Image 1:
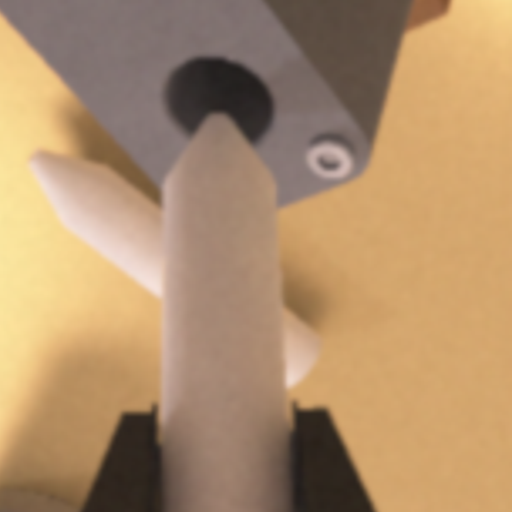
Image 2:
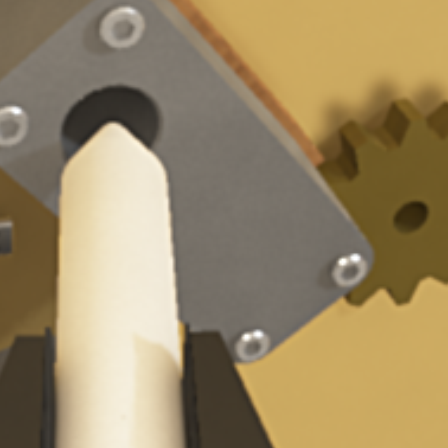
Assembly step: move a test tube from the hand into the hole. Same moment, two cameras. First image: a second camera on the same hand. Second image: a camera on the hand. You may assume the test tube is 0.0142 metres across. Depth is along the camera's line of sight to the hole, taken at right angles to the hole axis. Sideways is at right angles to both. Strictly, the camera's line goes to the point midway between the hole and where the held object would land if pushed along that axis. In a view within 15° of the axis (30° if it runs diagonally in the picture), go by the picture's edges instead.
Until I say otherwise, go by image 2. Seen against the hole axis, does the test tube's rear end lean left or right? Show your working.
Tip at (112, 133)
50 mm back along its center line: (118, 374)
If it were straight, that would be at (232, 357)
The difference has a component of 107.4 px left
At about 8.78 px/mm, that's 107.4 / 8.78 = 12.2 mm
Its rear end leans asin(12.2 / 50) = 14° that way, so its tip points right
Answer: Left
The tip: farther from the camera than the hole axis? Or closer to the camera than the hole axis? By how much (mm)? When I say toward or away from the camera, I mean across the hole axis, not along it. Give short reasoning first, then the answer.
Image 2: tip at (112, 133), hole at (111, 132)
Image 1: tip at (218, 123), hole at (219, 105)
Let g be the gap along the axis, d the offset away from image 2's camera, and s the offset to the right in image 2
s ≈ 0.1 mm
In image 2 it looks 0.3 mm out along the axis: 0.58 g + 0.82 d = 0.3
In image 1 it looks 2.2 mm out along the axis: 0.68 g - 0.57 d + 0.46 s = 2.2
Solving: g = 2.2 mm, d = -1.2 mm
Answer: 1.2 mm closer
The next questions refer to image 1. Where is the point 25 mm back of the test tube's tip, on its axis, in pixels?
(221, 264)
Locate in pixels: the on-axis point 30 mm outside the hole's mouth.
(157, 273)
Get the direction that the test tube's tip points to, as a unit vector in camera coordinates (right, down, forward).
[-0.01, -0.85, 0.53]
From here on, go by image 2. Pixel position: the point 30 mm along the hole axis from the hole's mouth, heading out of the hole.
(175, 252)
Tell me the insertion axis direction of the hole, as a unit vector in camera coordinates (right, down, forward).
[-0.27, -0.68, 0.68]
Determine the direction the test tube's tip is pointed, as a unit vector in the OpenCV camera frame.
[-0.01, -0.72, 0.69]
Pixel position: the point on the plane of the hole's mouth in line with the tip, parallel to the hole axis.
(108, 126)
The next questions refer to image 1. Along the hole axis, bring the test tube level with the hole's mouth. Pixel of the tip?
(221, 112)
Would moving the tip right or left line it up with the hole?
Left
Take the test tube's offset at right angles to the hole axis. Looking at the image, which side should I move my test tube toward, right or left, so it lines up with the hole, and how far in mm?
Left, 0.7 mm
